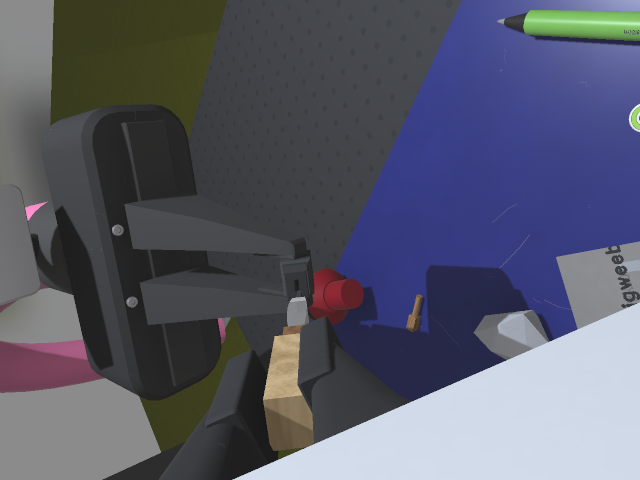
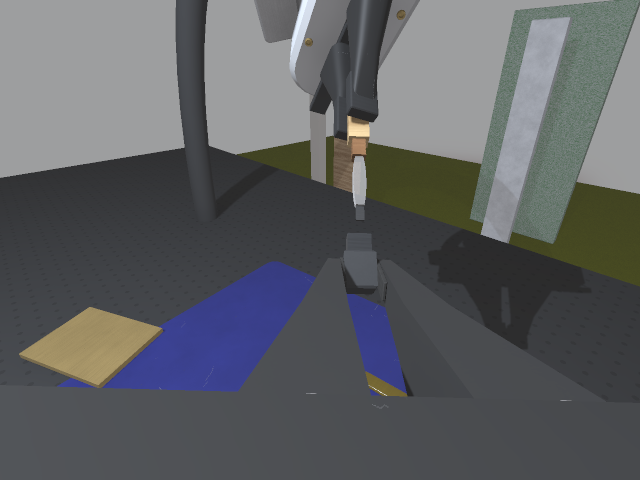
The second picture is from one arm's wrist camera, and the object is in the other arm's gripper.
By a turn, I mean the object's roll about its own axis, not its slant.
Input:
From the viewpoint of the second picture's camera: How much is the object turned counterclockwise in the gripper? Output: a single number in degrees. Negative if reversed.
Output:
+19
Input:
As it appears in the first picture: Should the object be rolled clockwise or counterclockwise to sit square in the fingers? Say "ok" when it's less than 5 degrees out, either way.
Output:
counterclockwise
